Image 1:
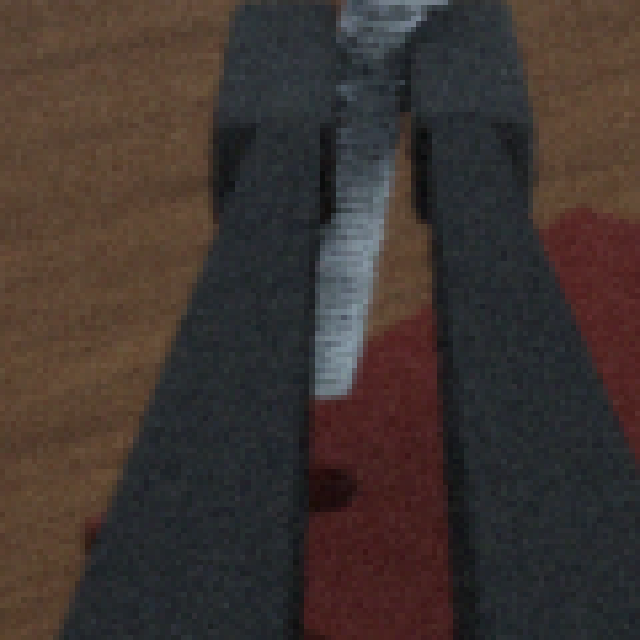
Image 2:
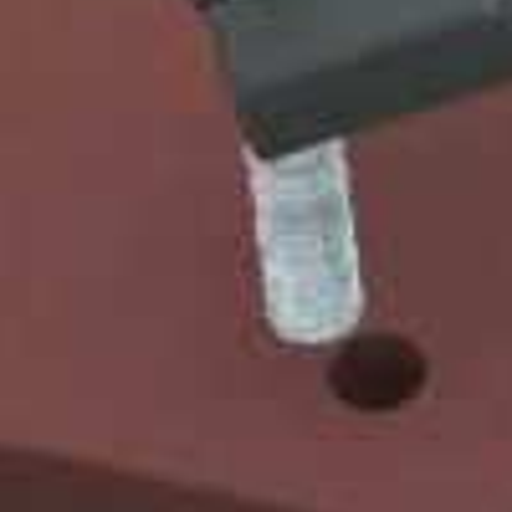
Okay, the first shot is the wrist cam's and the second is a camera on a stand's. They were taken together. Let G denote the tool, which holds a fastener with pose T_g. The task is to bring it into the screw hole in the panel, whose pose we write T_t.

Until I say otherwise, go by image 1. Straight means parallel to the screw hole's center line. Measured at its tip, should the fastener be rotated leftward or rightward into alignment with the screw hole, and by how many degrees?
Rightward, 9°
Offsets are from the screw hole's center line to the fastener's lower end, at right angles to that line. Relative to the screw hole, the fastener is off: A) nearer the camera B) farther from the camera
B
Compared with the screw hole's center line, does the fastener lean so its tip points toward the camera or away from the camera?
Away
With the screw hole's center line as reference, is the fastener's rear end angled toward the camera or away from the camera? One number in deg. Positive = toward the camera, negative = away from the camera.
5
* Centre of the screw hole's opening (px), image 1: [318, 490]
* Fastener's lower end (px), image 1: [316, 377]
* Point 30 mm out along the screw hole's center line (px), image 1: [316, 120]
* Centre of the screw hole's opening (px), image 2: [377, 372]
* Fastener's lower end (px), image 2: [315, 314]
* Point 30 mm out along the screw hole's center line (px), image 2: [315, 68]
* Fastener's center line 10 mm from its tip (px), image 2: [300, 192]
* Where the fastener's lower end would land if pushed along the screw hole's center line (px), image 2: [331, 389]
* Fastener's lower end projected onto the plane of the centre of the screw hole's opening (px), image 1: [316, 467]
